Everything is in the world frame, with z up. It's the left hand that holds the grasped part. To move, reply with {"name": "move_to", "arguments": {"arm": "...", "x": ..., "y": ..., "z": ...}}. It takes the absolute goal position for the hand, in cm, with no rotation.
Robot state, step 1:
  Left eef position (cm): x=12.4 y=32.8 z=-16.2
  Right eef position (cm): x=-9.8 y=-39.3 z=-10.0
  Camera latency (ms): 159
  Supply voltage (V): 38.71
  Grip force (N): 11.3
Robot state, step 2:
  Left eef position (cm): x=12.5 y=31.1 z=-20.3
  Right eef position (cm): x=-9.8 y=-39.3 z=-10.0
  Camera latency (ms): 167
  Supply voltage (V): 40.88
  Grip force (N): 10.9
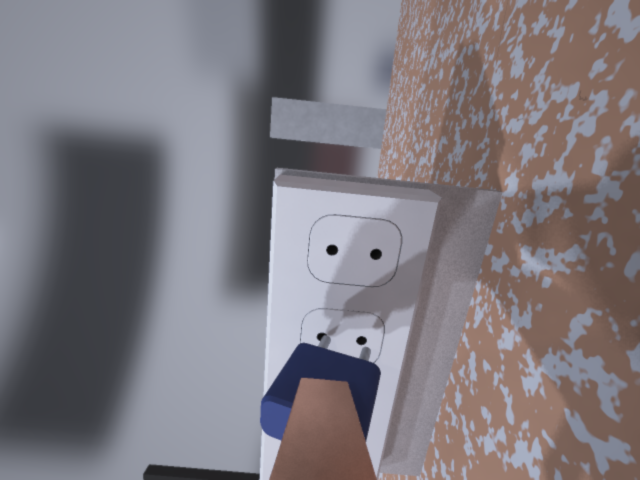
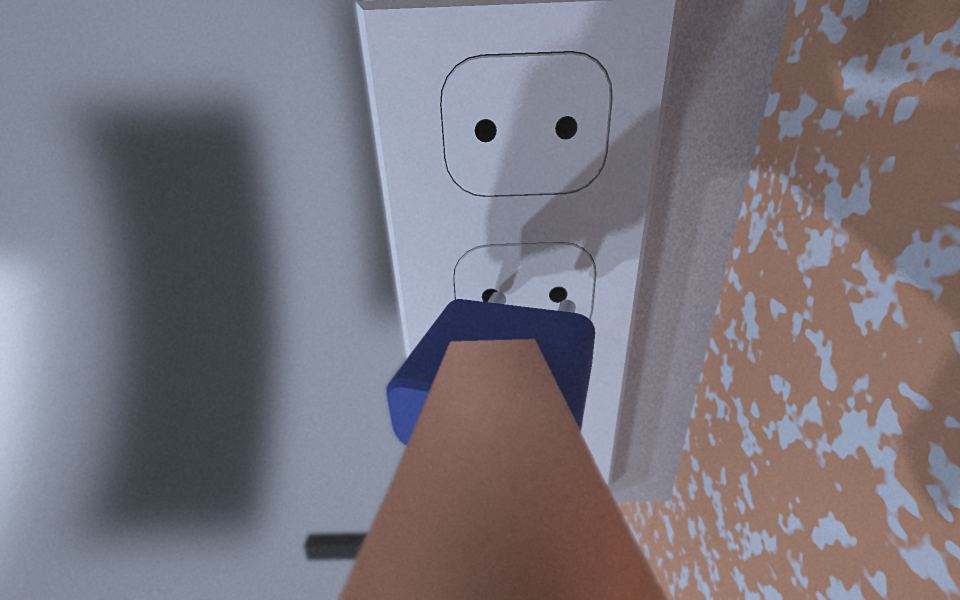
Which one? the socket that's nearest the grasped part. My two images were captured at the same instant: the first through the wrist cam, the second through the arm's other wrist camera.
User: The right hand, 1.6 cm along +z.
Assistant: {"name": "move_to", "arguments": {"arm": "right", "x": -9.8, "y": -39.3, "z": -8.4}}

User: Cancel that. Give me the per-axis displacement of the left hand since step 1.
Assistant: x=0.1 y=-1.7 z=-4.1
